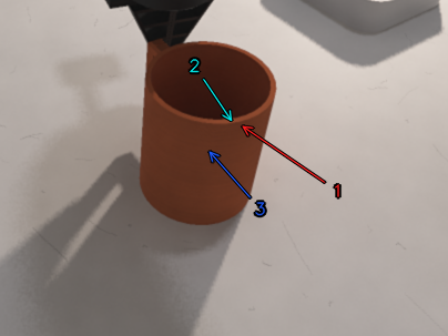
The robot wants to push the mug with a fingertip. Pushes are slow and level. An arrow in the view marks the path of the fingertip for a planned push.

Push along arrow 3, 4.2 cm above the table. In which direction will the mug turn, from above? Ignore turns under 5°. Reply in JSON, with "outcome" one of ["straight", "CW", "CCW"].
{"outcome": "straight"}
